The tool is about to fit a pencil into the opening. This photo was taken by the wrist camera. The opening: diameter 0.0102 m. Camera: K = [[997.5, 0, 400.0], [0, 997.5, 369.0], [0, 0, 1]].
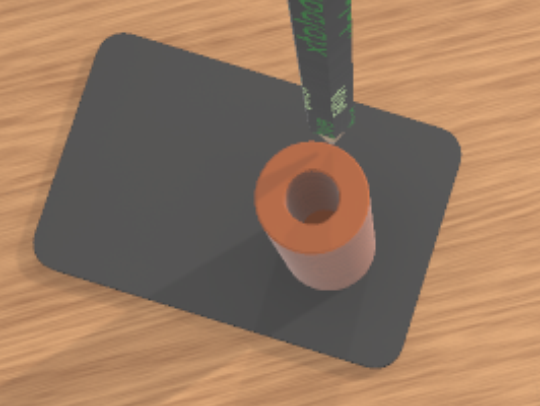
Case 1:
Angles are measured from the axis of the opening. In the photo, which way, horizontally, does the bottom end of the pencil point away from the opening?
Left

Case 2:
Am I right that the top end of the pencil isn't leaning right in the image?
No

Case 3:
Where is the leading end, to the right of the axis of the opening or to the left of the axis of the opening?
Right

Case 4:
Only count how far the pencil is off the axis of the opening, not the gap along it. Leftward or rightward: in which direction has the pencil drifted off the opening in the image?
Rightward

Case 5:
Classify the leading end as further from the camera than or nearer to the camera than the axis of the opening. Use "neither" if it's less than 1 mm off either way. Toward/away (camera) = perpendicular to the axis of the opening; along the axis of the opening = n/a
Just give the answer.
Further

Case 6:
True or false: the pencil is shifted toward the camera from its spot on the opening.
False
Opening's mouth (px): [311, 197]
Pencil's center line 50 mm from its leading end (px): [321, 31]
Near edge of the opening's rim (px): [319, 223]
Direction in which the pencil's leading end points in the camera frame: [-0.04, 0.07, 1.00]
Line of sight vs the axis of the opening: 15 deg
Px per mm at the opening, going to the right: 5.4

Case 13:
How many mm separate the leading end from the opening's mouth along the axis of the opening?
Unclear when looking along the axis: about 0 to 17 mm. A look from the side would settle it.
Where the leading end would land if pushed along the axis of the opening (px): [332, 144]
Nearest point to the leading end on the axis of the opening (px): [311, 195]
